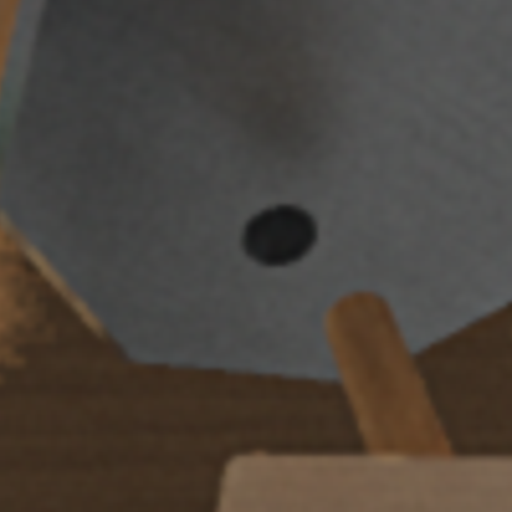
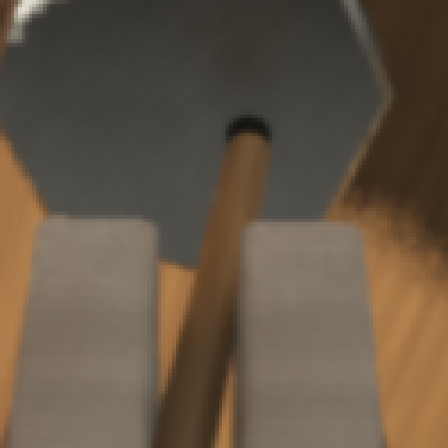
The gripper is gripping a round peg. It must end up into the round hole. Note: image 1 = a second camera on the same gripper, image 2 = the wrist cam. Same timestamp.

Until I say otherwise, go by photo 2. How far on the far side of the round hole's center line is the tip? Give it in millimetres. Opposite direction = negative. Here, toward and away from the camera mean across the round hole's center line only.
-3.4
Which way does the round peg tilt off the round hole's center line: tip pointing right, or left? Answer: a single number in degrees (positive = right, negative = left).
6
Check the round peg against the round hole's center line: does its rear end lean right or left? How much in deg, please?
6° left
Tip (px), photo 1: (357, 319)
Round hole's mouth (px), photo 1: (279, 236)
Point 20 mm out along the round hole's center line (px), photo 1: (339, 427)
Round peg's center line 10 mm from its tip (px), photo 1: (392, 407)
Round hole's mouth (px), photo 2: (248, 136)
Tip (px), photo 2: (248, 151)
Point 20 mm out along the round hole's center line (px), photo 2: (248, 225)
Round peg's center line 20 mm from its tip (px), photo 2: (227, 249)
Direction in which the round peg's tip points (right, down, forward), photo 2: [0.16, -0.45, 0.88]
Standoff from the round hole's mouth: 10.3 mm
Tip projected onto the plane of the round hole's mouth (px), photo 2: (248, 110)
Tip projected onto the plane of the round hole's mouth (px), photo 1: (326, 227)
